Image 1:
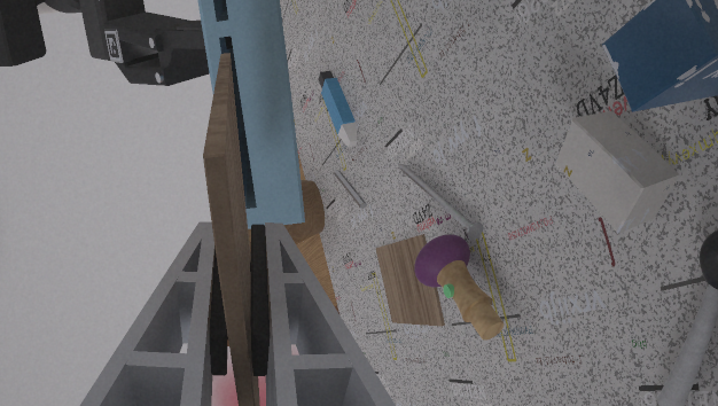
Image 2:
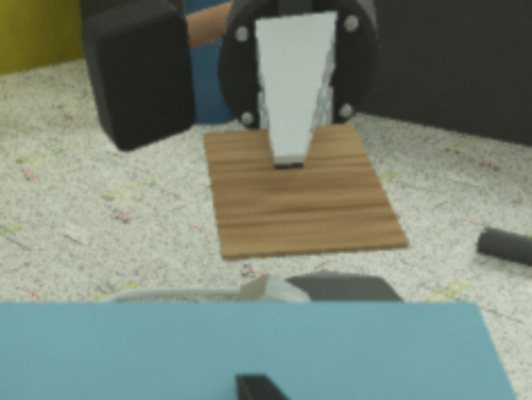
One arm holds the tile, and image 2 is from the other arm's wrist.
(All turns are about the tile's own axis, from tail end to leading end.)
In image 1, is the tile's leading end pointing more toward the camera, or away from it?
Away
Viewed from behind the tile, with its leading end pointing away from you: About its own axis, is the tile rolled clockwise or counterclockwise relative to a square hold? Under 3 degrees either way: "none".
Counterclockwise
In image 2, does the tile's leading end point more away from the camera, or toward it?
Toward
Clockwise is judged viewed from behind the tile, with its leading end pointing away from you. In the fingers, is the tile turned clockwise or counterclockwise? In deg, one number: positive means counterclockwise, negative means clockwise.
+6
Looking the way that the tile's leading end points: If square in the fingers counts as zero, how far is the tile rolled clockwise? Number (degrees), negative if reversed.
-6
